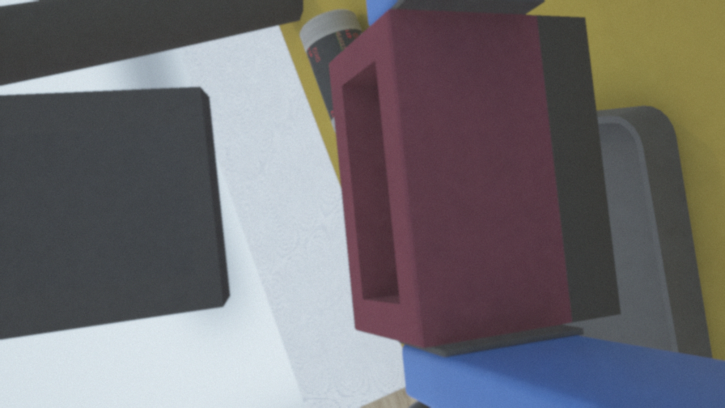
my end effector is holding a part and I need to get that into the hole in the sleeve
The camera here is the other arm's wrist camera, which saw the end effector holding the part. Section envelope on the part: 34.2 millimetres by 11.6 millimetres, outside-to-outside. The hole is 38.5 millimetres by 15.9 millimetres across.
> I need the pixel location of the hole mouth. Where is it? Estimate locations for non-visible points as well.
(368, 186)
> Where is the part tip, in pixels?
(217, 197)
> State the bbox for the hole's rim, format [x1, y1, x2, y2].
[341, 60, 400, 304]
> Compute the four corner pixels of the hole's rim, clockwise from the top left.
(341, 85), (375, 60), (400, 304), (362, 299)
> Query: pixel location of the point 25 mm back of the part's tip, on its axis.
(49, 213)
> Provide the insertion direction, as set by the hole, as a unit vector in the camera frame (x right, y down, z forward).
[0.93, -0.07, 0.37]
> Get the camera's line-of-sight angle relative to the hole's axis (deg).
67.7 degrees
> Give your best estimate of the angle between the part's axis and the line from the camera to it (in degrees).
84.0 degrees
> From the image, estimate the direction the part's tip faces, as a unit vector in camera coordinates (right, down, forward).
[0.94, -0.10, 0.32]
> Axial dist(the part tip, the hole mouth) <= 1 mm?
No
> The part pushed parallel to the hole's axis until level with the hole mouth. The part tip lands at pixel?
(355, 188)
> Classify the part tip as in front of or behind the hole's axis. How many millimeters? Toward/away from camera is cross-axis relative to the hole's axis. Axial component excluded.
Behind, 6 mm
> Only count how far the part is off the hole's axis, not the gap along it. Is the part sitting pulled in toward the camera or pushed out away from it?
Pushed out away from the camera, 6 mm.
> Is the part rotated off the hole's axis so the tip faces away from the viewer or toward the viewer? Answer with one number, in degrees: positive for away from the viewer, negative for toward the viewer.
-3.3
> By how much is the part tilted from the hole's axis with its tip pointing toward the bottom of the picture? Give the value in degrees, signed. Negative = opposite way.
-1.6
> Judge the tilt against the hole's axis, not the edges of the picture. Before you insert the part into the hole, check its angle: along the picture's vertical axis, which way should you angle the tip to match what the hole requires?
Down
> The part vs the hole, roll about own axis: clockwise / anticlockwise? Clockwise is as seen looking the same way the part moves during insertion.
Clockwise
